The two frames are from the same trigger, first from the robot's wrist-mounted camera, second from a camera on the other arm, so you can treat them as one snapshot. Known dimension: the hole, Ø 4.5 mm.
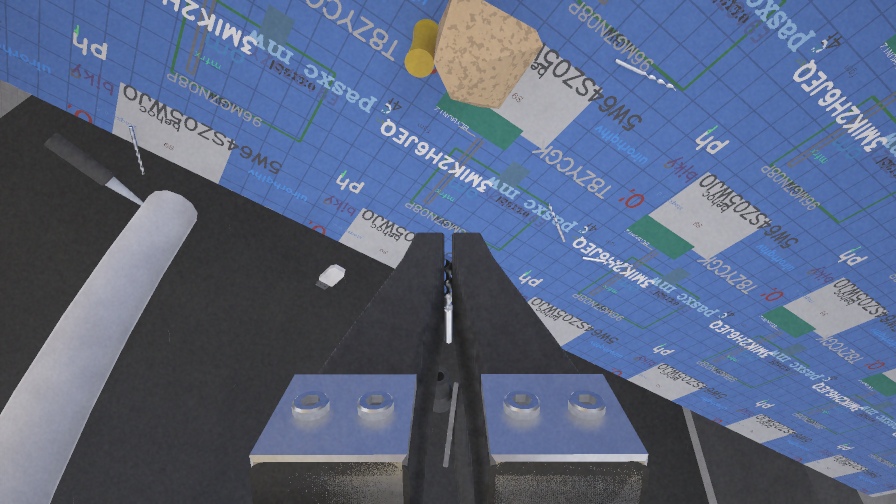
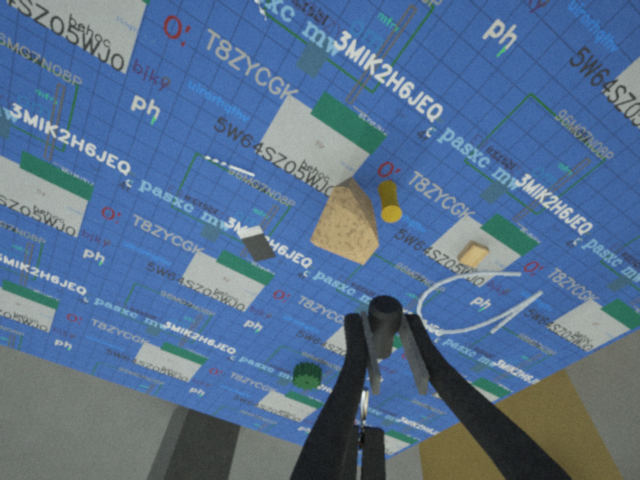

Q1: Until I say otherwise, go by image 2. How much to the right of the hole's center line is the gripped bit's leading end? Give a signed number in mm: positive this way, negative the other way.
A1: -4.2

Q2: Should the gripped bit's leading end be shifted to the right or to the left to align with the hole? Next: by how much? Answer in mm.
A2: right, 4.2 mm

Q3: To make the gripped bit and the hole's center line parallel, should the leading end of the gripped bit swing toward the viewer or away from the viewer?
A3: toward

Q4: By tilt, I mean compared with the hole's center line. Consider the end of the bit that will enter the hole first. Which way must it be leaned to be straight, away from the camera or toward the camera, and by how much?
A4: Toward the camera, 3°
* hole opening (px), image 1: (438, 375)
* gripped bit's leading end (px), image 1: (448, 340)
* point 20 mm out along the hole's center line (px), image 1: (437, 351)
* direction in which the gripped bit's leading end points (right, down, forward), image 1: [0.00, 0.64, 0.77]
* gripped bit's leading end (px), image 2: (365, 389)
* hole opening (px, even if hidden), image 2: (380, 349)
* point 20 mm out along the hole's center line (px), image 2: (376, 379)
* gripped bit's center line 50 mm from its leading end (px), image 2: (360, 448)
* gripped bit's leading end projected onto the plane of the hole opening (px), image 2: (369, 348)
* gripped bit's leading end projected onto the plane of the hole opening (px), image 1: (448, 375)
